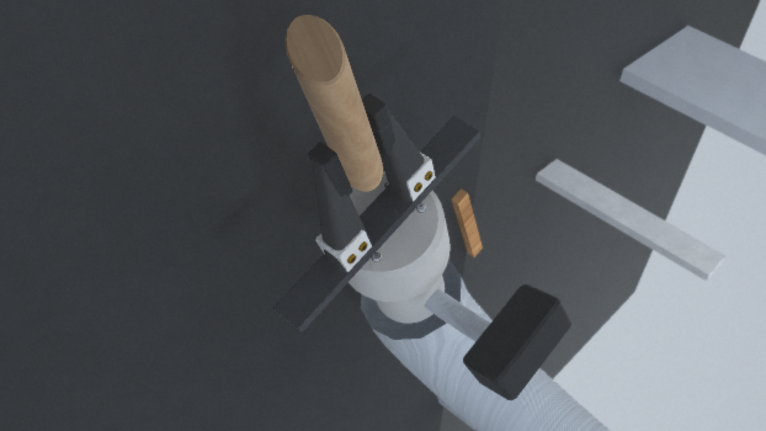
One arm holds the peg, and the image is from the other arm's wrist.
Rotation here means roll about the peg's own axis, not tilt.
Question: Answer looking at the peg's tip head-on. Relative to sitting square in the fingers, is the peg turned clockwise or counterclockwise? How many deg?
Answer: Clockwise, 27 deg
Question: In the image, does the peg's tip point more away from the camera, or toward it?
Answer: Toward
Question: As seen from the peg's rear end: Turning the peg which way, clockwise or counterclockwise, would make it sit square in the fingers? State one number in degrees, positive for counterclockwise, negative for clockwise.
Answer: -27
